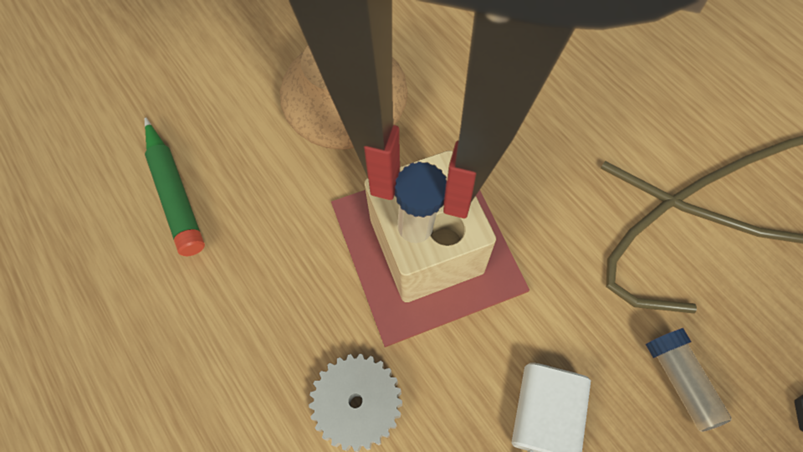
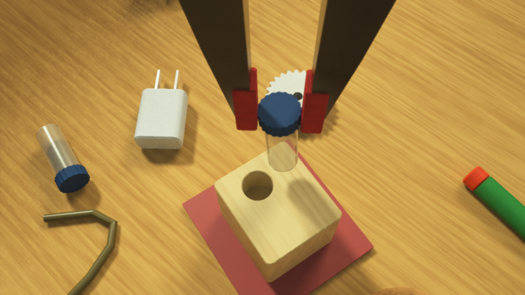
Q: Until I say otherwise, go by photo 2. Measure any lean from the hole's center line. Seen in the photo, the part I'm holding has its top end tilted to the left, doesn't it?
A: Yes

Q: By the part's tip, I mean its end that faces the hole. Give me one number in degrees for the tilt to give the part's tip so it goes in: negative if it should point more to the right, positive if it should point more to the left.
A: +4°

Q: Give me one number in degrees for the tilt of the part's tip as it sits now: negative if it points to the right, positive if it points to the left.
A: -4°

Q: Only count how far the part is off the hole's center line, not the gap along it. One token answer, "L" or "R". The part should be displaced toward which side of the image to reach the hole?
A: L

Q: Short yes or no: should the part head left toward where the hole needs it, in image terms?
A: Yes

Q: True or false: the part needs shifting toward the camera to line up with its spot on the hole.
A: True

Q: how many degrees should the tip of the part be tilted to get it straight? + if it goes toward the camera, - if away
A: -3°

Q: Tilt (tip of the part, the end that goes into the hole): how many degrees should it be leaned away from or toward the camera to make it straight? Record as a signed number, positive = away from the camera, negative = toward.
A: 3°

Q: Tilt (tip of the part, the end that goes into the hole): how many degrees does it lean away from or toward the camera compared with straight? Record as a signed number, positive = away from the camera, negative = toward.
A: -3°
